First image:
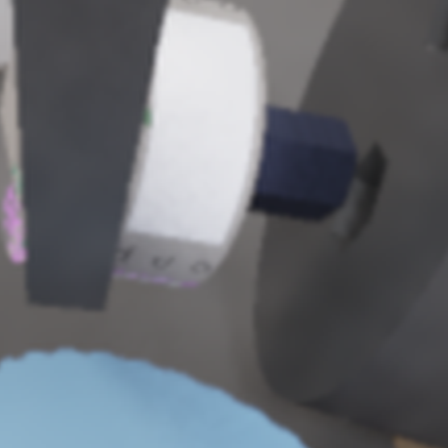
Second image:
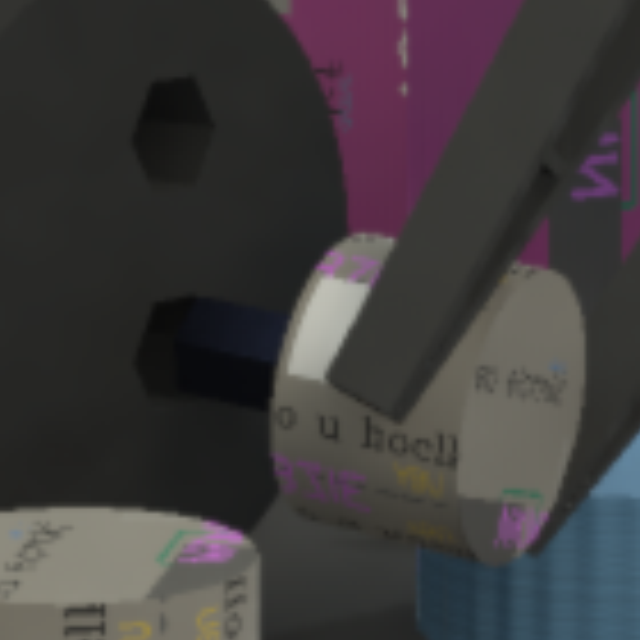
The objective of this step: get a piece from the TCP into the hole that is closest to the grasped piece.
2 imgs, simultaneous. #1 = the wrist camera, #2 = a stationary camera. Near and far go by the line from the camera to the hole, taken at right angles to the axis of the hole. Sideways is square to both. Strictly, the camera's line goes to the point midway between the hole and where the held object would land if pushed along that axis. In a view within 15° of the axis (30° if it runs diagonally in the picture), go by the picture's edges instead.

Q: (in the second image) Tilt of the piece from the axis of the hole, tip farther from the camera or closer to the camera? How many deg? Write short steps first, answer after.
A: If it were straight, the piece would be seen about 50° from end-on
It's seen about 63° from end-on
Its rear end leans 63 - 50 = 13° farther from the camera, so its tip points closer to the camera
Answer: 13° closer
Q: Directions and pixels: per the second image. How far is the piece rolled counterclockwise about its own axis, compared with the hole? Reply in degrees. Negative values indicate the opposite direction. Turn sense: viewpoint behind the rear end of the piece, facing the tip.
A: -16
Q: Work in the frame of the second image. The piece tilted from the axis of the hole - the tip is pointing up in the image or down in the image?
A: up
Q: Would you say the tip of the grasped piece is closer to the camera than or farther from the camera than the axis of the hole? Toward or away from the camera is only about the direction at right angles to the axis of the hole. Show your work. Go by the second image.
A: The second image: tip at (198, 345), hole at (175, 353)
The first image: tip at (334, 172), hole at (359, 198)
Let g be the gap along the axis, d the offset away from the second image's camera, and s the offset downward in the second image
s ≈ -1.2 mm
In the second image it looks 2.3 mm out along the axis: 0.77 g + 0.64 d = 2.3
In the first image it looks 4.0 mm out along the axis: 0.94 g - 0.29 d + 0.17 s = 4.0
Solving: g = 4.1 mm, d = -1.3 mm
Answer: closer
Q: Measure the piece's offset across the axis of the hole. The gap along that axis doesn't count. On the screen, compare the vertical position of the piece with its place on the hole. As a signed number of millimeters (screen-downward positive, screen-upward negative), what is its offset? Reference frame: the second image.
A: -1.2 mm
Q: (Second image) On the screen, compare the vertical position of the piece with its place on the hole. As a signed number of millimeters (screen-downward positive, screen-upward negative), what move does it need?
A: +1.2 mm
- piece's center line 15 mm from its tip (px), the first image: (223, 152)
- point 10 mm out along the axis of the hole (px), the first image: (286, 170)
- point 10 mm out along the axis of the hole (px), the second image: (245, 364)
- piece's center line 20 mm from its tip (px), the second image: (362, 382)
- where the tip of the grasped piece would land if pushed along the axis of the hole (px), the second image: (170, 340)
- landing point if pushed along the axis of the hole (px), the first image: (363, 183)
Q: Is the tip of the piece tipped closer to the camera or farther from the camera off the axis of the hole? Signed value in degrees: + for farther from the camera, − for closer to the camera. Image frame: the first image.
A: 9
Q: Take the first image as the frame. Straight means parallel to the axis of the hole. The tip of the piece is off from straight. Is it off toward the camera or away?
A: away
